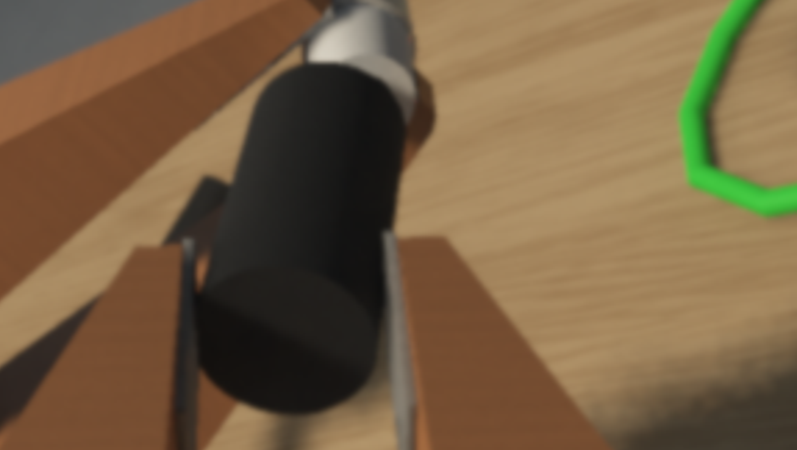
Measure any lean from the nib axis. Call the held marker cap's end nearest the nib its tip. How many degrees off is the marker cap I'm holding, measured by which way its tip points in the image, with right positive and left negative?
9°

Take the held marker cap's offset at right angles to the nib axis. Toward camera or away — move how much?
4.1 mm away from the camera.

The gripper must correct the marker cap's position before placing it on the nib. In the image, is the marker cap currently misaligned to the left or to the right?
To the left

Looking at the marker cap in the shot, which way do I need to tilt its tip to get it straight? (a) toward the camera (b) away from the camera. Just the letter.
b
